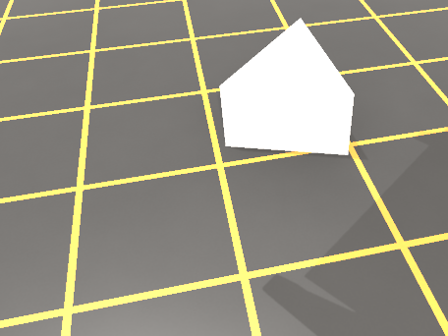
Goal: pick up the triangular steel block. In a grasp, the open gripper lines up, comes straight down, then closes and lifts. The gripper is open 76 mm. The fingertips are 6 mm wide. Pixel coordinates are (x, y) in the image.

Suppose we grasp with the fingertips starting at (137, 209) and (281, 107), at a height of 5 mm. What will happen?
A finger hits the triangular steel block on the way in.
